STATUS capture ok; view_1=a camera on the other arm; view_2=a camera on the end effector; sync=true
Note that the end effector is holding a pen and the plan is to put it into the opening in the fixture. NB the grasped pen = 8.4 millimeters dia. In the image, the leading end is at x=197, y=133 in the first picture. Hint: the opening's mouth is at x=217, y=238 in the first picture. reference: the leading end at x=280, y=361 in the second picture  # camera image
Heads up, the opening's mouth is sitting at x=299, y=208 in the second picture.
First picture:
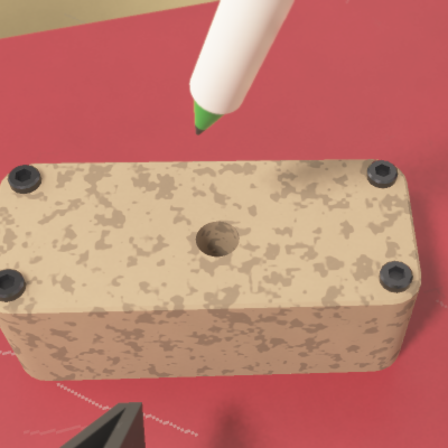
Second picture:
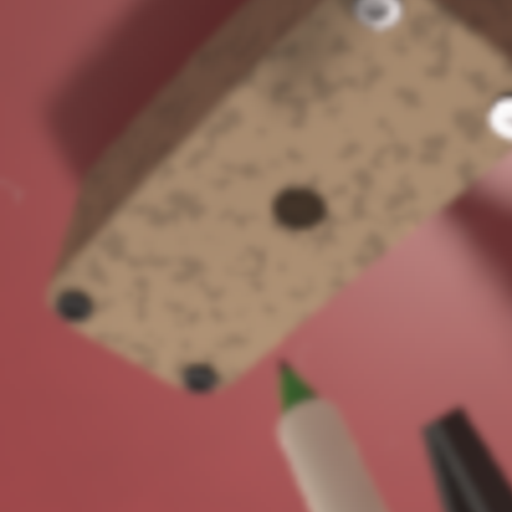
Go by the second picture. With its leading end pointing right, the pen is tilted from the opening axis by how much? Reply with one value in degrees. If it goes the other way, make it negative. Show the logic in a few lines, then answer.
Leading end at x=280, y=361
20 mm back along its center line: x=324, y=456
If it were straight, that would be at x=268, y=470
The difference has a component of 53.5 px right
At about 7.82 px/mm, that's 53.5 / 7.82 = 6.8 mm
Its back end leans asin(6.8 / 20) = 20° that way, so its leading end points left
Final answer: -20

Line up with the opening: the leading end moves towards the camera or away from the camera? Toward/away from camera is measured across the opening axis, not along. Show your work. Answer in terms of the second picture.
The second picture: leading end at x=280, y=361, opening at x=299, y=208
The first picture: leading end at x=197, y=133, opening at x=217, y=238
Let g be the gap along the axis, d the offset away from the second picture's camera, and s the offset to the right in the second picture
s ≈ 0.0 mm
In the second picture it looks 21.3 mm out along the axis: 0.62 g + 0.79 d = 21.3
In the first picture it looks 17.8 mm out along the axis: 0.58 g - 0.41 d - 0.7 s = 17.8
Solving: g = 32.0 mm, d = 1.9 mm
Final answer: towards

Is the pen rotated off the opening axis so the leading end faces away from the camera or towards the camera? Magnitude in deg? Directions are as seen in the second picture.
7° away

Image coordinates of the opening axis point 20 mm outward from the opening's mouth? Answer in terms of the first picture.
x=212, y=174

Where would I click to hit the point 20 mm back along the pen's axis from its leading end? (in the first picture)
x=228, y=65

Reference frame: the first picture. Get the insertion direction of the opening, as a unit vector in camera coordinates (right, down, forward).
[-0.04, 0.52, 0.86]

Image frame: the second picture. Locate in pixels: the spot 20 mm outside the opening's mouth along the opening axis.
x=288, y=293

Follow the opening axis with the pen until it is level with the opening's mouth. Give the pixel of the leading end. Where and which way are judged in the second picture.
x=298, y=218

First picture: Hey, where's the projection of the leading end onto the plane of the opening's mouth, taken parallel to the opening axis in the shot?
x=209, y=243

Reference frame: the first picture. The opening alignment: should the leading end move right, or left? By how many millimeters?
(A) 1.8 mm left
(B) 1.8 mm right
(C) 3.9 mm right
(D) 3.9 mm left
B

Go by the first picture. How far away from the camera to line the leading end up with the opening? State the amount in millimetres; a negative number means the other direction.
1.0

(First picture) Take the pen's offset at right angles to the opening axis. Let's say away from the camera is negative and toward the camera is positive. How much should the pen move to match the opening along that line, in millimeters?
-1.0 mm

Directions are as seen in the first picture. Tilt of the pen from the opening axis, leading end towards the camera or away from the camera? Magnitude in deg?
15° away

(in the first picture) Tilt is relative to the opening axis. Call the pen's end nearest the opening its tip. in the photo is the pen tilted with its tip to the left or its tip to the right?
left

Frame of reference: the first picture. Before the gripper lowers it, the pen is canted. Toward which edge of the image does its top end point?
Right
